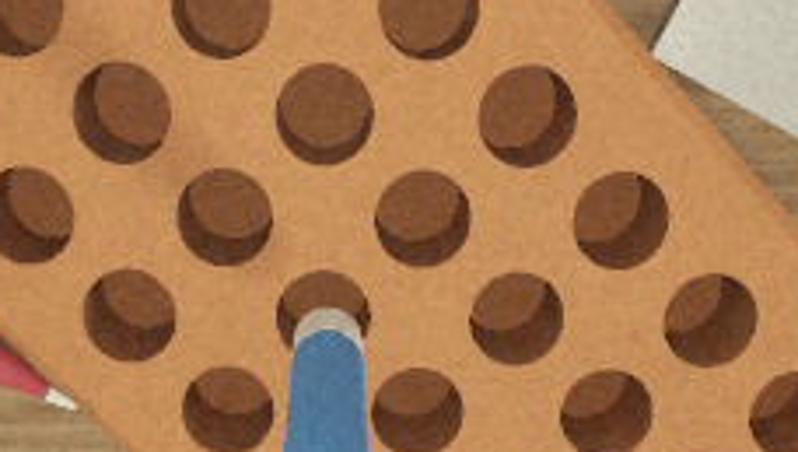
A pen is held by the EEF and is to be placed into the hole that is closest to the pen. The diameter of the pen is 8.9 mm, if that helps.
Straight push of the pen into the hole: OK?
Yes. It's lined up and straight, so slide it straight in.
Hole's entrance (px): (323,317)
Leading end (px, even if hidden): (327,339)
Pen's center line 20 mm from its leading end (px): (327,376)
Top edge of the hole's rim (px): (323,270)
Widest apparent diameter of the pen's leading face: 52 px
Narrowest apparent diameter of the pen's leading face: 51 px
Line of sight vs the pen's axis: 13°
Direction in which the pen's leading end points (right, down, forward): [0.00, -0.39, 0.92]
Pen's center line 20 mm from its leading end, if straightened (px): (327,376)
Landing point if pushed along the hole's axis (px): (327,327)
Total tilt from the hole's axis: 0°
